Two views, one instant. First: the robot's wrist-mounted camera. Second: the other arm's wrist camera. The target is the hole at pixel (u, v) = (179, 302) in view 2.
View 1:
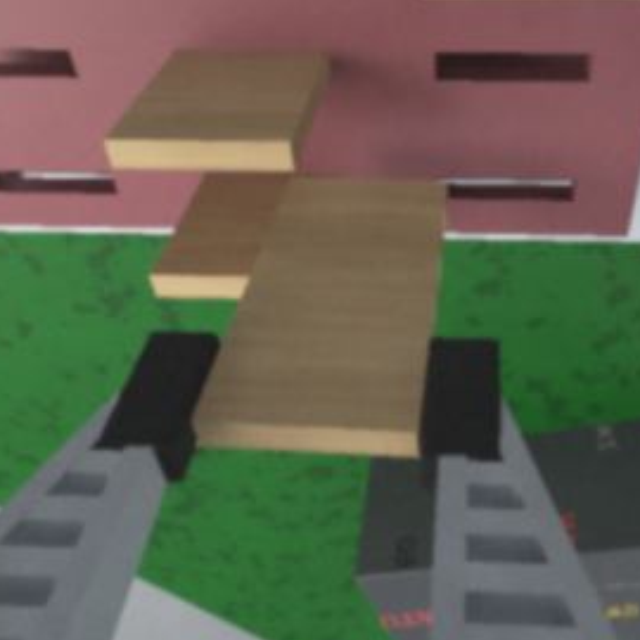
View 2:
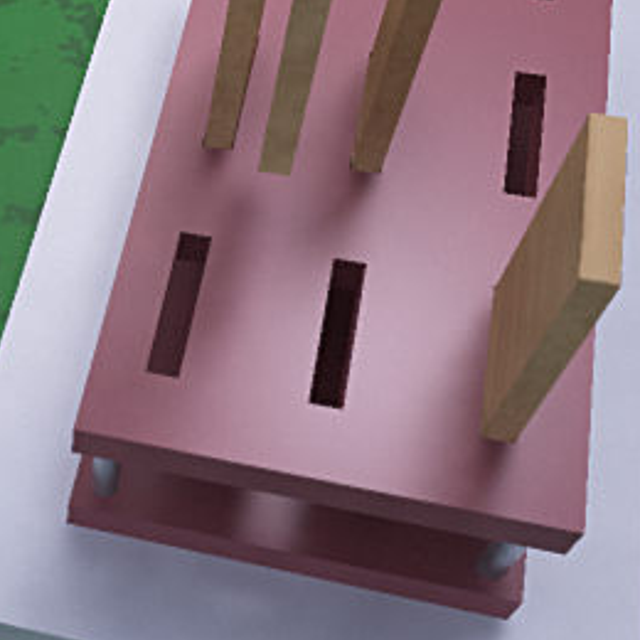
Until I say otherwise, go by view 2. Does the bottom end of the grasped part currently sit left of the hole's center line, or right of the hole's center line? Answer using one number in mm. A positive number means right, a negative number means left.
+10.5
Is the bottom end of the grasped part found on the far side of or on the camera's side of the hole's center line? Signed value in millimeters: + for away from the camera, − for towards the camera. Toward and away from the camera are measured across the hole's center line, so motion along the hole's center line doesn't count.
+27.2
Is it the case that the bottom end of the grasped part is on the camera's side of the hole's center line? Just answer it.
no
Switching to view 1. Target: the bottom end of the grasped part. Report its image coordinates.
[369, 190]
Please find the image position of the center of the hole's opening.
[505, 188]
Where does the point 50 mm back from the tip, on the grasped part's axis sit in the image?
[323, 370]
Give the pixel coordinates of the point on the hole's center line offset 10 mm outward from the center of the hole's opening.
[506, 212]
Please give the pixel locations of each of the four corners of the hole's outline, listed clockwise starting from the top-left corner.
[435, 176], [576, 178], [573, 201], [435, 199]
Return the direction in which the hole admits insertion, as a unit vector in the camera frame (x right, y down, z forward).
[0.05, -0.70, 0.72]
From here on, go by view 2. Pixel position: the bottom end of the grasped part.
[287, 108]
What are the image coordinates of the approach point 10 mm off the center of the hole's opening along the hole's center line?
[186, 263]
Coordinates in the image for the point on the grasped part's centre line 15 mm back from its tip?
[304, 31]
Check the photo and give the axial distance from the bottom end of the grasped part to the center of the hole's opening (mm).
19.6 mm
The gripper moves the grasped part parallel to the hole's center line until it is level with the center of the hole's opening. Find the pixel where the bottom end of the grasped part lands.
[266, 194]
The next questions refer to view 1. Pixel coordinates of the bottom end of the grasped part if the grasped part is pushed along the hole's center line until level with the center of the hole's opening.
[379, 143]
